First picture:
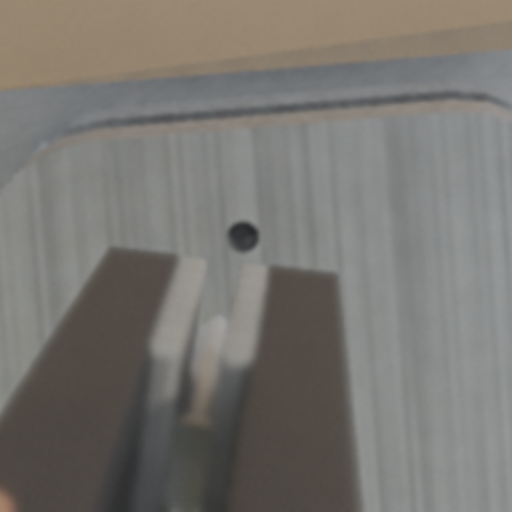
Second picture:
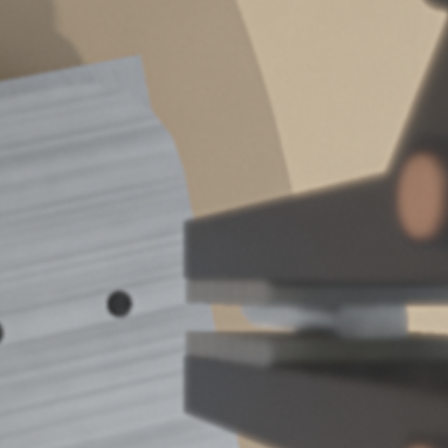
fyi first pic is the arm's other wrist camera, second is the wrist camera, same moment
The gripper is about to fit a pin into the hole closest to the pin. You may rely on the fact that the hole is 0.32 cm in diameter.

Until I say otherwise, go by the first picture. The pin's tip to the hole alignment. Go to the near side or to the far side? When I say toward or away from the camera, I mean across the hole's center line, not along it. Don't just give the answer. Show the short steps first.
The first picture: leading end at [219, 317], hole at [243, 237]
The second picture: leading end at [242, 309], hole at [119, 304]
Let g be the gap along the axis, d the offset away from the first picture's camera, and s the offset to the right in the first picture
s ≈ -0.4 mm
In the first picture it looks 6.5 mm out along the axis: 0.31 g + 0.95 d = 6.5
In the second picture it looks 11.7 mm out along the axis: 0.31 g - 0.95 d - 0.01 s = 11.7
Solving: g = 29.3 mm, d = -2.7 mm
Answer: far side
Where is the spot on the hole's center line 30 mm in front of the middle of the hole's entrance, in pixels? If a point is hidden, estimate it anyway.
[216, 355]
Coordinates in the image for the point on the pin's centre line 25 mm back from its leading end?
[191, 456]
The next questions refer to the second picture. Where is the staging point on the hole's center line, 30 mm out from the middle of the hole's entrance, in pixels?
[218, 312]
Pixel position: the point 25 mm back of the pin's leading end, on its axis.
[364, 321]
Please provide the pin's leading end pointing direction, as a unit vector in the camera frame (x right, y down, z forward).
[-0.19, -0.01, 0.98]
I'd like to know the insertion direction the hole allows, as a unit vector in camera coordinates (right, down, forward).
[-0.19, 0.00, 0.98]
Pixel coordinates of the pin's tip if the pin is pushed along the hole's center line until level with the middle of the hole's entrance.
[142, 302]
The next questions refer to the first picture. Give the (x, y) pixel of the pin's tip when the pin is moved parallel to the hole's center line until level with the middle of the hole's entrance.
[245, 209]
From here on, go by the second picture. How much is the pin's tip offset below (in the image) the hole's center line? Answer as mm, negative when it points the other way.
-0.4
